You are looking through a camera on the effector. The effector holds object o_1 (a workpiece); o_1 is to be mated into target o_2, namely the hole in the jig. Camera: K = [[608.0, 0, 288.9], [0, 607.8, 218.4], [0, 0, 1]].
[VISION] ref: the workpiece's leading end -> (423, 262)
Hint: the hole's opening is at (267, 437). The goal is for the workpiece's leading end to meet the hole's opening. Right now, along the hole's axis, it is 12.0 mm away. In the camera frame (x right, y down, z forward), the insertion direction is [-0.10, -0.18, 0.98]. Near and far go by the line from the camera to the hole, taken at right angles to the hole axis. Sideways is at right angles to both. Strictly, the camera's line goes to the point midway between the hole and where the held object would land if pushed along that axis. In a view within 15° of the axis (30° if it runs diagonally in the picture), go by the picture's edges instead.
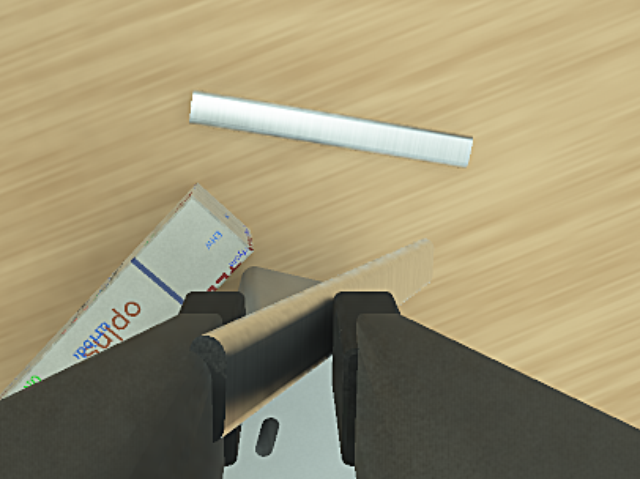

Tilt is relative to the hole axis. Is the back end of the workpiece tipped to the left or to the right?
left

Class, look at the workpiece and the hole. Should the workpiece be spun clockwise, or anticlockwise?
clockwise

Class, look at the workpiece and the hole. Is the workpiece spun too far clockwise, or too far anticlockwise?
anticlockwise

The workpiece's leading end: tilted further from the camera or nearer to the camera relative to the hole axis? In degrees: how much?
further, 19 deg

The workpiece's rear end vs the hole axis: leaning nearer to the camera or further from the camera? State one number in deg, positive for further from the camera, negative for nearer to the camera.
-19

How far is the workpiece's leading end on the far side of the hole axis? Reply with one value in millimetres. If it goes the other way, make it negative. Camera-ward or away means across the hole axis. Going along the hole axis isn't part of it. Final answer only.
-30.9

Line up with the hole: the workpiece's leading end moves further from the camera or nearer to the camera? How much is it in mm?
further, 30.9 mm
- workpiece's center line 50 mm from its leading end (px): (349, 305)
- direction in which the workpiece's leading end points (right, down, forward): [0.43, -0.08, 0.90]
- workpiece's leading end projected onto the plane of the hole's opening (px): (408, 250)
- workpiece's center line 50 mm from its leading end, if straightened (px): (526, 344)
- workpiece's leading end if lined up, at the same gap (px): (270, 463)
